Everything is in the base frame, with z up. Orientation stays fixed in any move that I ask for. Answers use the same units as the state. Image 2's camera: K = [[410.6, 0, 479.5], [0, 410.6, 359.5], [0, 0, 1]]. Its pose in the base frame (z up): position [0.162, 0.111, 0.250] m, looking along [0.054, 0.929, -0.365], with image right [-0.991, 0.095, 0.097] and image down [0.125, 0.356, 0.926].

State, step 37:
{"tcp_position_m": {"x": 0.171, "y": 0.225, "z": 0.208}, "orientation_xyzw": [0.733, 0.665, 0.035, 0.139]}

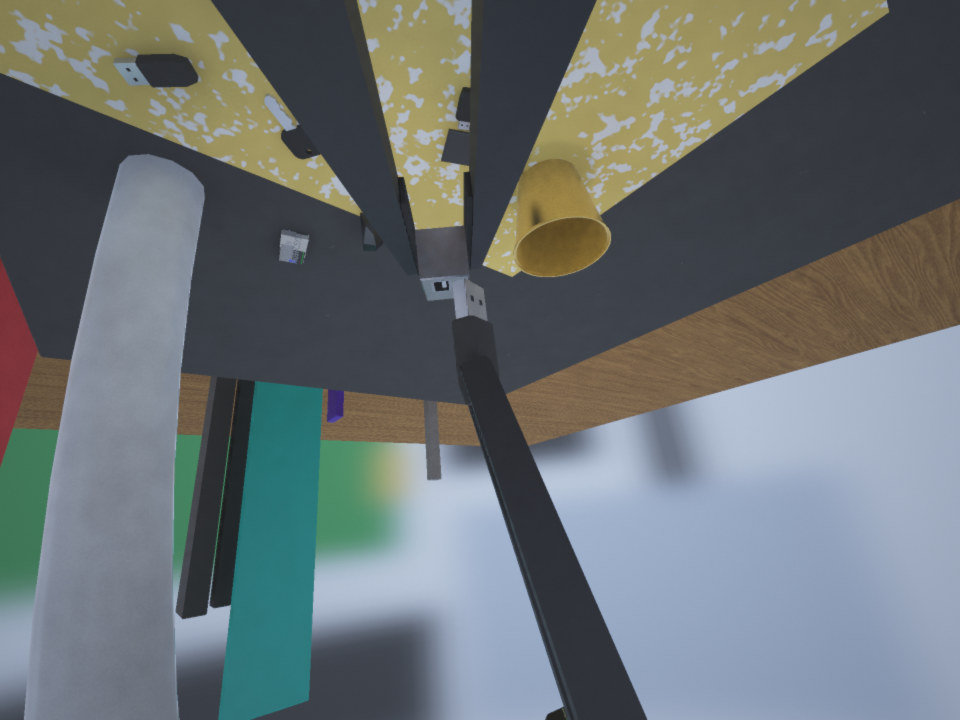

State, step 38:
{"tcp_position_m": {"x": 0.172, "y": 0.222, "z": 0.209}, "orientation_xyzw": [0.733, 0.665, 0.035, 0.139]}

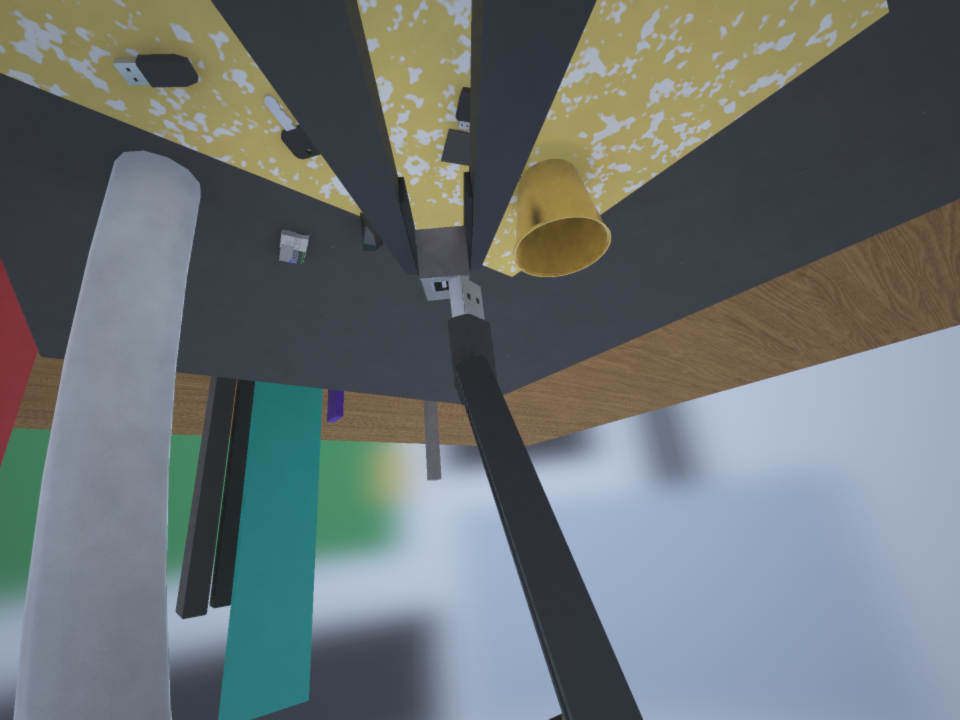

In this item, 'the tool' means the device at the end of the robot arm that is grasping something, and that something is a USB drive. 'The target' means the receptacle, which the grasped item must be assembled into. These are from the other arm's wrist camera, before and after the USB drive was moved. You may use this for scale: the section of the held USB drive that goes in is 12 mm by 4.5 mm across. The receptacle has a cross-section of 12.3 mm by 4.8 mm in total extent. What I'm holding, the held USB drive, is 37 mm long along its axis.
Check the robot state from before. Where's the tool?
{"x": 0.172, "y": 0.222, "z": 0.209}
